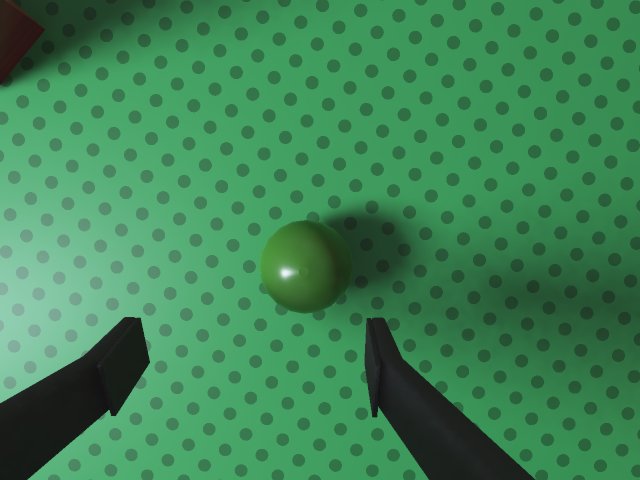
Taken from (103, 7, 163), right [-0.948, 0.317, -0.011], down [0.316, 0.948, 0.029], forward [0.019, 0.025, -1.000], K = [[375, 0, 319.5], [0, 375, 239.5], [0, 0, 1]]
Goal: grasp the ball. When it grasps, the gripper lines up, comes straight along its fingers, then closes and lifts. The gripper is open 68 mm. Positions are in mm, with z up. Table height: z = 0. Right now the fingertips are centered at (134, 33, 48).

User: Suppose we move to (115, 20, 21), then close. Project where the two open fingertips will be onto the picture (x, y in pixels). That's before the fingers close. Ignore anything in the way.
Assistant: (217, 271) and (395, 271)

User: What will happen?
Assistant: It's held firmly, and lifts cleanly.

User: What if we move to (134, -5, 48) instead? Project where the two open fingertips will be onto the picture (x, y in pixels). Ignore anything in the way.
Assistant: (105, 223) and (326, 223)
